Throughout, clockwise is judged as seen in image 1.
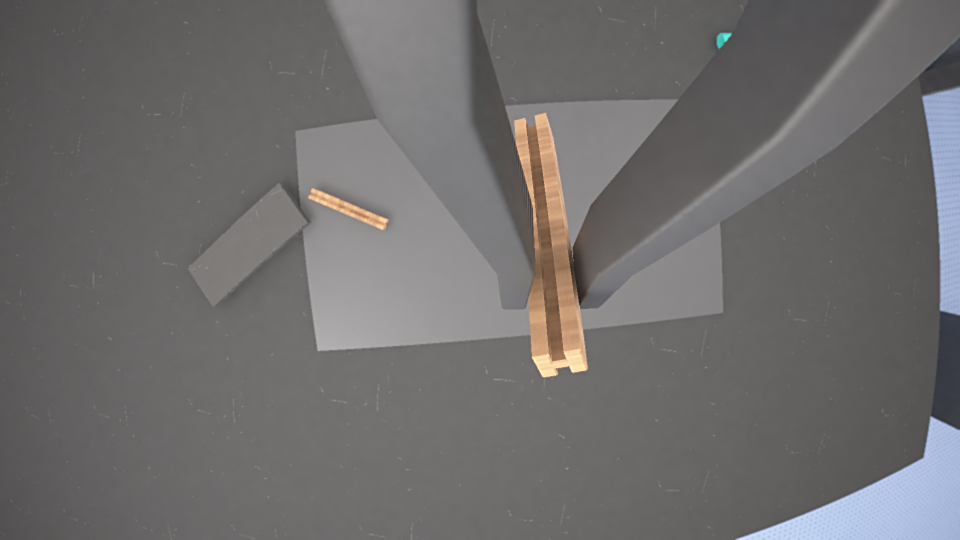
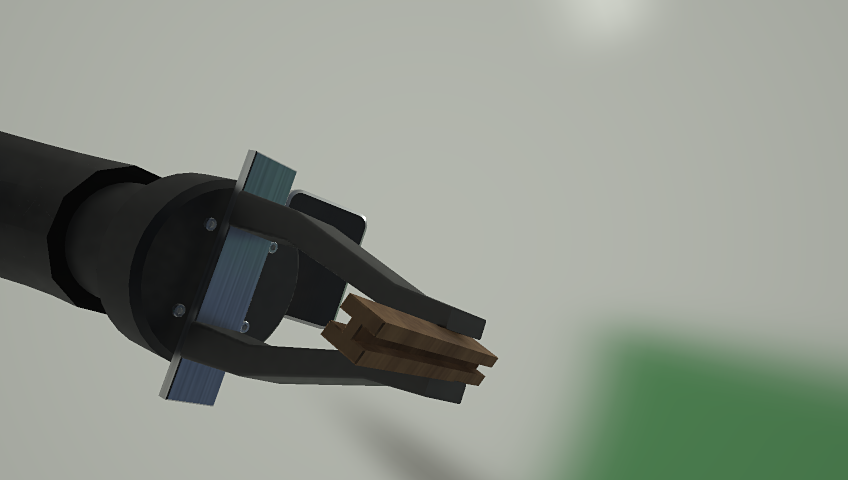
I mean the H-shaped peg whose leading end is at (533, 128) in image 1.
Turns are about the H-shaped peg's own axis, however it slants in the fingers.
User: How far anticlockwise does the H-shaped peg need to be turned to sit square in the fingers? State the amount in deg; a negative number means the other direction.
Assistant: -19

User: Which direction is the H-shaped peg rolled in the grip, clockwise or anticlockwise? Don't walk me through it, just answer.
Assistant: Anticlockwise
